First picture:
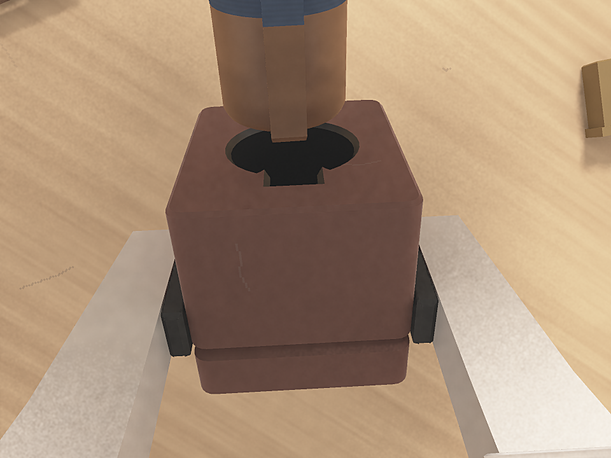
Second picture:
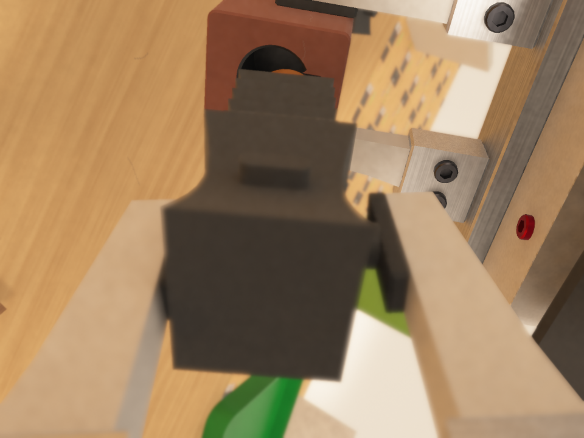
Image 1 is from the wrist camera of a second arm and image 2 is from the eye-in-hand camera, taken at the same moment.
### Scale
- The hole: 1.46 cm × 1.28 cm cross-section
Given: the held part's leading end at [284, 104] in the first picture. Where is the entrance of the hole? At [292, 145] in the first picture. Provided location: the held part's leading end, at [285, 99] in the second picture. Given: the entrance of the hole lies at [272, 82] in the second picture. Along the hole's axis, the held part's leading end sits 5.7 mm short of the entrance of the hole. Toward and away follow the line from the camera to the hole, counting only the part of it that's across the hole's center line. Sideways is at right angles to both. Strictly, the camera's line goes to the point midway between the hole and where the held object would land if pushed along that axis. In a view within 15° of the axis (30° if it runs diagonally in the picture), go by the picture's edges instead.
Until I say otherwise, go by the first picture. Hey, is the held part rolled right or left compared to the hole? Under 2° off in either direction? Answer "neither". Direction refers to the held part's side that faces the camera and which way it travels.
Right
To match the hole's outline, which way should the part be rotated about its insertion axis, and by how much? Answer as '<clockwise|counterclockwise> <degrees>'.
clockwise 2.7
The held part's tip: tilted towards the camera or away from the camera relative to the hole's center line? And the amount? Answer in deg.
5.4° away
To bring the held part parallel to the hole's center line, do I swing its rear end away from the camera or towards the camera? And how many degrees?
5.4° away
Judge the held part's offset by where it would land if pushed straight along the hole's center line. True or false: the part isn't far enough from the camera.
True
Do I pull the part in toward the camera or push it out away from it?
Push it out away from the camera, 3.4 mm.
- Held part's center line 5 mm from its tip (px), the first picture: [281, 50]
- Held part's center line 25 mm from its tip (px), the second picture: [278, 166]
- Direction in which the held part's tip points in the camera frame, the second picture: [0.03, -0.57, 0.82]
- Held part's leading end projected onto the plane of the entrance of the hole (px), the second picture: [289, 88]
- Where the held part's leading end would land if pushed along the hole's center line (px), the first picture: [287, 159]
